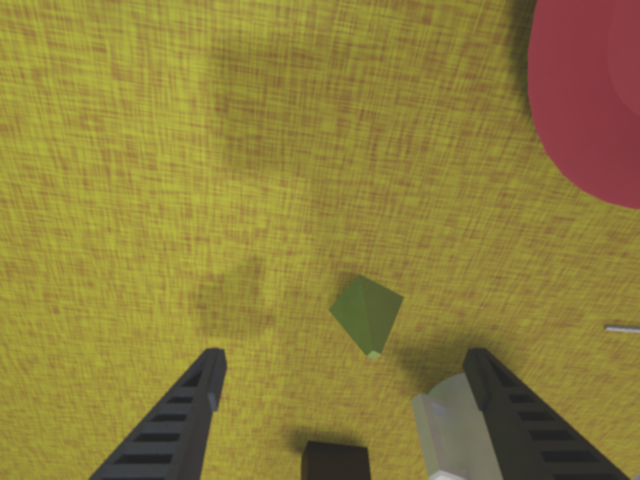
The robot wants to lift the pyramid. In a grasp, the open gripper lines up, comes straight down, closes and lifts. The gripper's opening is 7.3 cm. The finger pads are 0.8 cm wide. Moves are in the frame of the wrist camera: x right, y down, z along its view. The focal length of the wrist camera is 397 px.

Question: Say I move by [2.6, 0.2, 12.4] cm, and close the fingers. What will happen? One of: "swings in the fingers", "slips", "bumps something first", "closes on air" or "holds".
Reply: closes on air

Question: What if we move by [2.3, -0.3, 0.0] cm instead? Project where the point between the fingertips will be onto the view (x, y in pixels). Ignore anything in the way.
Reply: [420, 348]

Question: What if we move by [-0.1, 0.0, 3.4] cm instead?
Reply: [338, 331]

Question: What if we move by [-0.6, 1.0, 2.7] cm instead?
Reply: [325, 362]

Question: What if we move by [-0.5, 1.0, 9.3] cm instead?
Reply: [326, 325]
